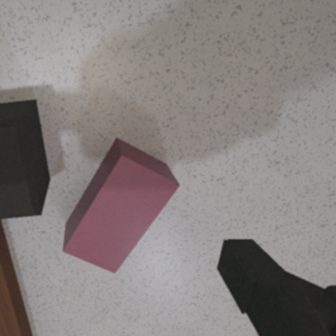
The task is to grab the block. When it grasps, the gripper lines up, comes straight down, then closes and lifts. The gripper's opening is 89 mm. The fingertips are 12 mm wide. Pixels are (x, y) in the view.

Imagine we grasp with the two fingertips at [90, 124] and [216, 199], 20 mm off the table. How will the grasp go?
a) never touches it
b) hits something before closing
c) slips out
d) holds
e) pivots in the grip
d
